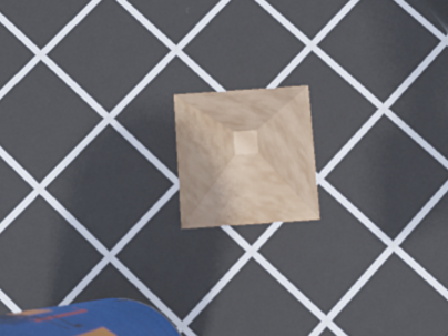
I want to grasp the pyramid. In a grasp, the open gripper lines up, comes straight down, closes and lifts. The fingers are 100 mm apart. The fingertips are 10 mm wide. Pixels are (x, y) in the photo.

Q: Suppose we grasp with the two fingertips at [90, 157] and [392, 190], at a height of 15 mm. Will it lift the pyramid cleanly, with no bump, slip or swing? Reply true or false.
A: false
